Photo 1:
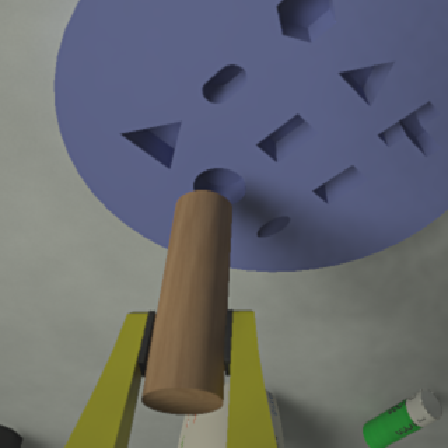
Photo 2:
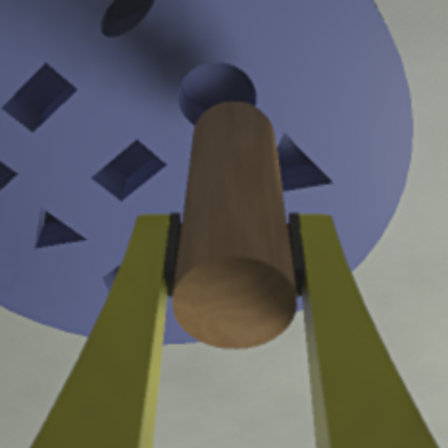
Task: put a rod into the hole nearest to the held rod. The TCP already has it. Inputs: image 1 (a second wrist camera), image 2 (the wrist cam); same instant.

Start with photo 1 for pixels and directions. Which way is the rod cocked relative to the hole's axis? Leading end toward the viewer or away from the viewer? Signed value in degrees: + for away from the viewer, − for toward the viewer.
-5
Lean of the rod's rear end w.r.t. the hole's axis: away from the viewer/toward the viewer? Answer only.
Away
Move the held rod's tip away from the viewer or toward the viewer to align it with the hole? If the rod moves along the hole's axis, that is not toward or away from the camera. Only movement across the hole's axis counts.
Away
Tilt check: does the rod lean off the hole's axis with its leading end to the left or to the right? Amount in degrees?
Left, 1 degree
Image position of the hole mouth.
[219, 187]
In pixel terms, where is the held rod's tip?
[204, 208]
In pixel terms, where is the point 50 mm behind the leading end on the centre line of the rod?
[187, 362]
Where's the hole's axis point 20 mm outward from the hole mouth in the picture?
[215, 228]
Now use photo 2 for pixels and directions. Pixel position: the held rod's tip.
[233, 139]
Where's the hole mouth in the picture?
[217, 99]
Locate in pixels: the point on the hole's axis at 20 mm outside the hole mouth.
[215, 140]
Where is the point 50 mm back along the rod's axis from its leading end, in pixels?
[234, 269]
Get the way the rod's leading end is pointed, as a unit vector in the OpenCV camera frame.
[0.00, -0.56, 0.83]
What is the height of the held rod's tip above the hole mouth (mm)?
14.1 mm
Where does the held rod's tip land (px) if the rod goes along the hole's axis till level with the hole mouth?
[233, 111]
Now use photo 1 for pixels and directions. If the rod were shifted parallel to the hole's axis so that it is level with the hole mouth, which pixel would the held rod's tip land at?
[207, 181]
